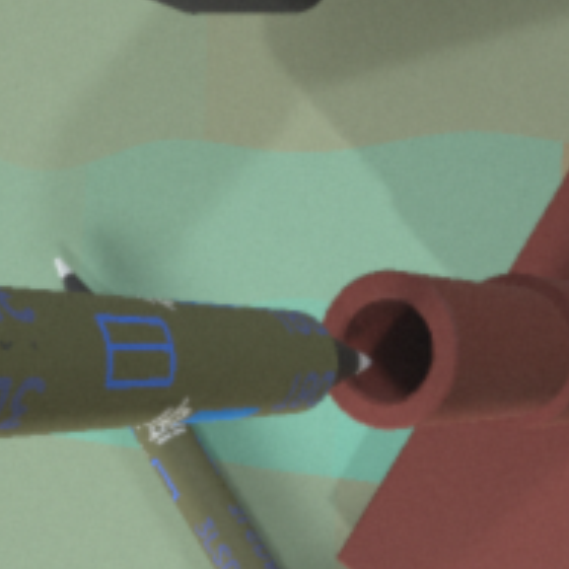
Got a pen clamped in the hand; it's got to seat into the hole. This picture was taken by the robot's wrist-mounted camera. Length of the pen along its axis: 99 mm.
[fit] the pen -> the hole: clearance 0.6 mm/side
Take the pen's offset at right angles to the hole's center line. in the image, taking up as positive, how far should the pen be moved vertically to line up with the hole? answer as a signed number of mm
+1.4 mm
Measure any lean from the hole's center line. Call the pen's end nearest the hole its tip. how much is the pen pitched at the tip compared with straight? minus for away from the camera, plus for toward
-4°
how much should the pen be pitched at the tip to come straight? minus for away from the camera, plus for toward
+4°
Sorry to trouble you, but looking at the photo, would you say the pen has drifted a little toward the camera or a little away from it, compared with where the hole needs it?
away
